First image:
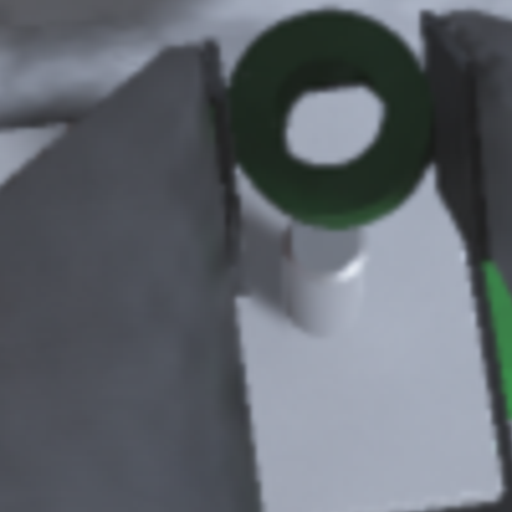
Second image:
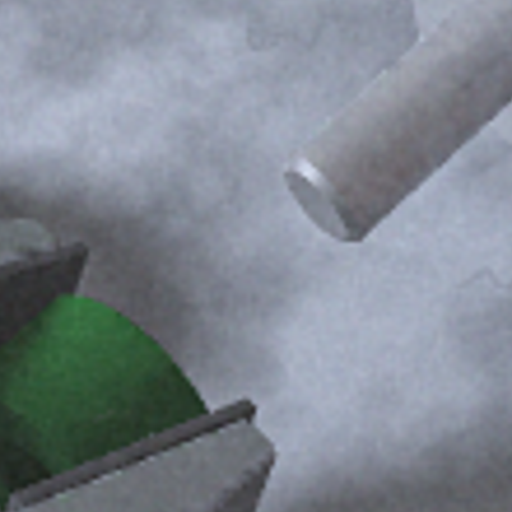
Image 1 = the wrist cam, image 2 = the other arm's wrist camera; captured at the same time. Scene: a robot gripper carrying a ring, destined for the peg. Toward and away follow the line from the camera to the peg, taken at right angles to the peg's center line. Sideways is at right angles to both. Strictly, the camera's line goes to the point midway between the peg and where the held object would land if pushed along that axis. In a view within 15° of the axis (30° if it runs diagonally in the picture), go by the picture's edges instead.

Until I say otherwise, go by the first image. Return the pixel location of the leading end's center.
(338, 131)
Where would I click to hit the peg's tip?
(326, 240)
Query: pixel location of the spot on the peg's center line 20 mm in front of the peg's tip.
(330, 174)
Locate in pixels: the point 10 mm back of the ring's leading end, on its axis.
(327, 111)
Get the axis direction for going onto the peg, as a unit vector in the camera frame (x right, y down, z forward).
[0.05, 0.42, 0.91]
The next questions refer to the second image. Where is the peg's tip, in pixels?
(315, 205)
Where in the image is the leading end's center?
(135, 386)
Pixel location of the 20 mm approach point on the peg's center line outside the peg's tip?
(103, 394)
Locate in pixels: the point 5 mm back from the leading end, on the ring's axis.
(85, 435)
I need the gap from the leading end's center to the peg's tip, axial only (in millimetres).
17.2
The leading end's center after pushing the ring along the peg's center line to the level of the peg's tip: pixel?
(312, 228)
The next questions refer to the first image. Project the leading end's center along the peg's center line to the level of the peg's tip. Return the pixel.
(334, 192)
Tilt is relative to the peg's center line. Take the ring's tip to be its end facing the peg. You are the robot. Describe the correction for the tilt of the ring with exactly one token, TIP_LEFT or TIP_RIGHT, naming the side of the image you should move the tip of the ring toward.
TIP_LEFT
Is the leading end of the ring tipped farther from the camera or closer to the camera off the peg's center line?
Farther
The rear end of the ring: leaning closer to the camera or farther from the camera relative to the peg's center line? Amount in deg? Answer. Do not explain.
10.3° closer
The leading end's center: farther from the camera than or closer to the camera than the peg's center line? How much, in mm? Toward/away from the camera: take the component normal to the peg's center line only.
4.8 mm farther
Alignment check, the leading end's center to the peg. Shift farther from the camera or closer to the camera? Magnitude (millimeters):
4.8 mm closer
